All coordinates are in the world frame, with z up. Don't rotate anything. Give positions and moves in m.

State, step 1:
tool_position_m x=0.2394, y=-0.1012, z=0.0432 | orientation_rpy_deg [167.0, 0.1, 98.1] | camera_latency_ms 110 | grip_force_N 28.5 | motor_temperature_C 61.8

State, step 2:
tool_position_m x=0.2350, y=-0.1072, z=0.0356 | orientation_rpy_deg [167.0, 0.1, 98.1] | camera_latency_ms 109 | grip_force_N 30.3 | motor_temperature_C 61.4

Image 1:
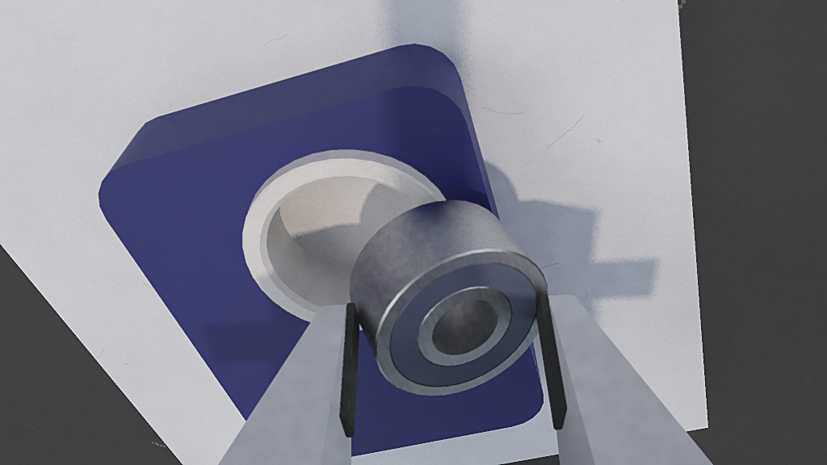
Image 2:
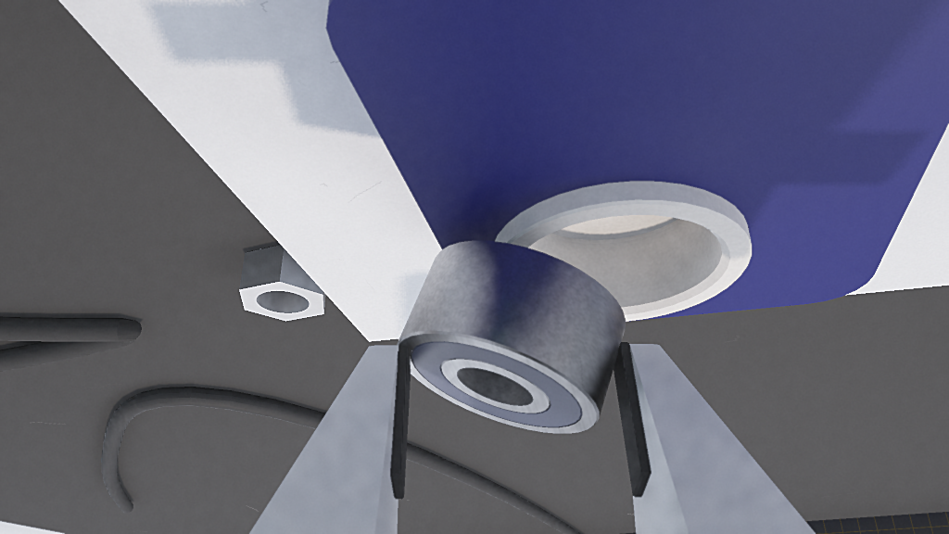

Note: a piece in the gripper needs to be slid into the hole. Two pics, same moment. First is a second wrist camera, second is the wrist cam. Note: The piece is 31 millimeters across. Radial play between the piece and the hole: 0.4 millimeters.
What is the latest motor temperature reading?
61.4 C
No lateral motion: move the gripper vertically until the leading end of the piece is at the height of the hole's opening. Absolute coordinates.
x=0.2350, y=-0.1072, z=0.0301
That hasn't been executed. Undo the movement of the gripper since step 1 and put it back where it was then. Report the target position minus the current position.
x=0.0044, y=0.0060, z=0.0076
